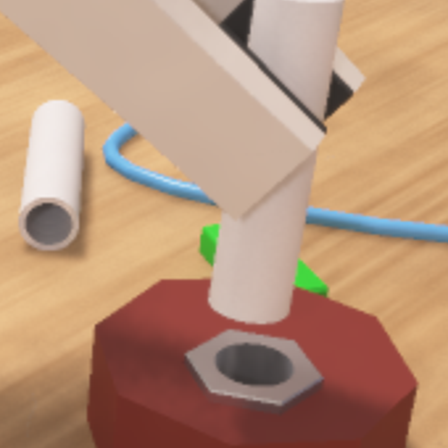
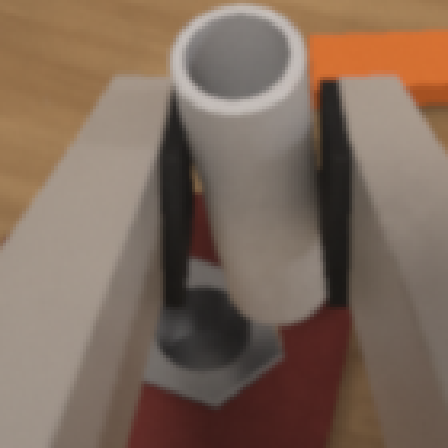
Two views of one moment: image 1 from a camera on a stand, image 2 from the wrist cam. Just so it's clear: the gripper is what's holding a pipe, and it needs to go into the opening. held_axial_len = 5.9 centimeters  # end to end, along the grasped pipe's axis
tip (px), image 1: (248, 305)
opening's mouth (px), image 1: (254, 364)
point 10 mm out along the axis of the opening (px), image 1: (260, 320)
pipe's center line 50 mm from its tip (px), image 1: (292, 41)
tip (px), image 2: (278, 280)
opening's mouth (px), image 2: (202, 328)
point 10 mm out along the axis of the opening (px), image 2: (200, 304)
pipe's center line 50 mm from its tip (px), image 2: (245, 102)
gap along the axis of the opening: 20 mm
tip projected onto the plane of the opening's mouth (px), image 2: (276, 328)
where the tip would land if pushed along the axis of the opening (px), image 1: (236, 394)
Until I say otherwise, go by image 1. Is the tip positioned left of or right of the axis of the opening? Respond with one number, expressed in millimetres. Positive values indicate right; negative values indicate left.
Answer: -3
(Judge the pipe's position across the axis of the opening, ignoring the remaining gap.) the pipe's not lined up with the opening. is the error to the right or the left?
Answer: to the left
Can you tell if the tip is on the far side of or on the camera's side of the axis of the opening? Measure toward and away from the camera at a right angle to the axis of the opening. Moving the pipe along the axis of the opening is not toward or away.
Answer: camera's side
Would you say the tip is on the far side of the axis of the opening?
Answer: no
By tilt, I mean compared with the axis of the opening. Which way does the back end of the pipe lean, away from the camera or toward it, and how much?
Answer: Away from the camera, 5 degrees.
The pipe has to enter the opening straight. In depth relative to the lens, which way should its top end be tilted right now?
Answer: Toward the lens
